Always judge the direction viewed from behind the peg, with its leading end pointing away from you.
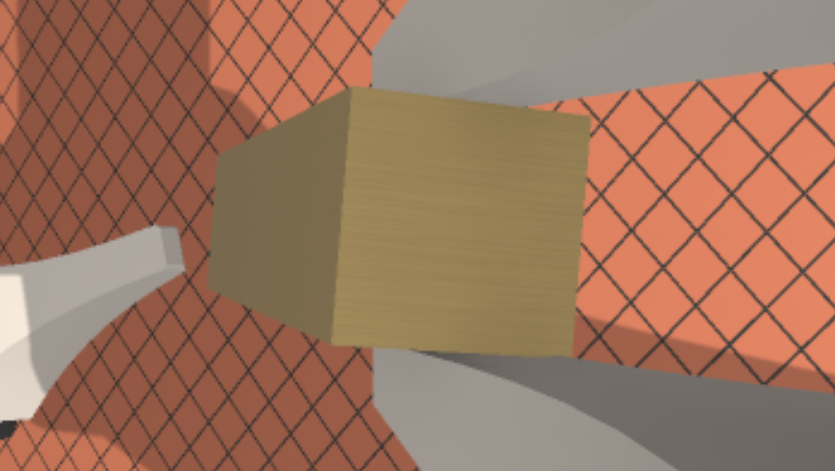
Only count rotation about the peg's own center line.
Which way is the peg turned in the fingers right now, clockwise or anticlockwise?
clockwise
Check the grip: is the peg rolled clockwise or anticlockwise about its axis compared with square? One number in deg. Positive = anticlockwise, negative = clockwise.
-5
